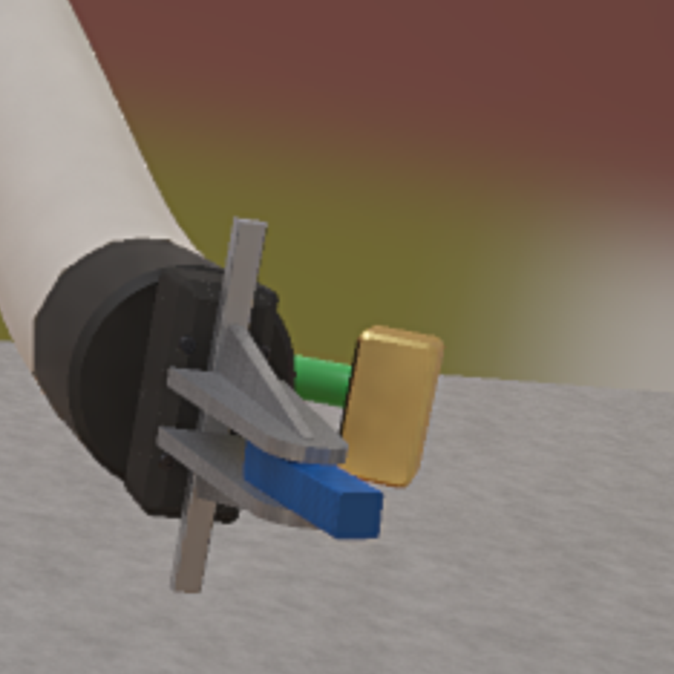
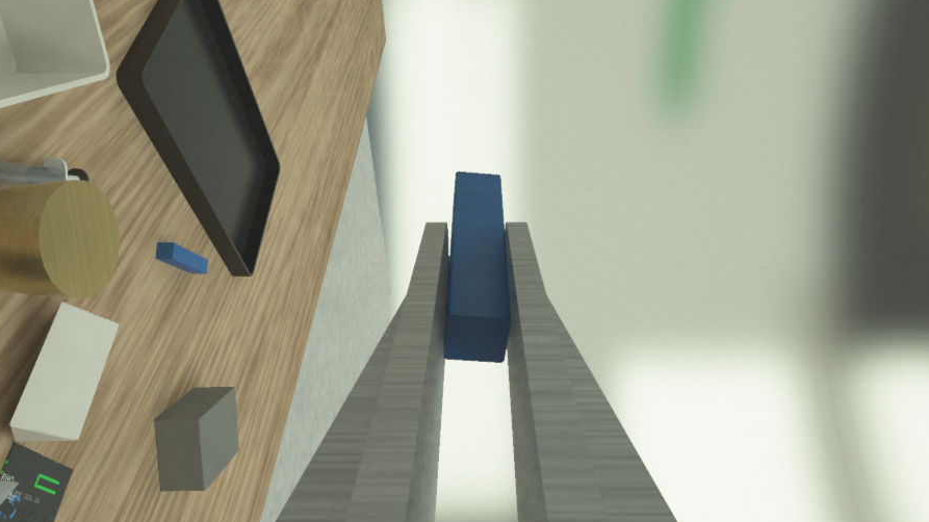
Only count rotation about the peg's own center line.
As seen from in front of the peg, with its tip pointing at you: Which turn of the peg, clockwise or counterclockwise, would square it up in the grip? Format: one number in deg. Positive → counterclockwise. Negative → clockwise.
-5
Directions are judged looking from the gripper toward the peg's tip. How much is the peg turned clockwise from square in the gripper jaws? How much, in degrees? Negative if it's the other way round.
+5
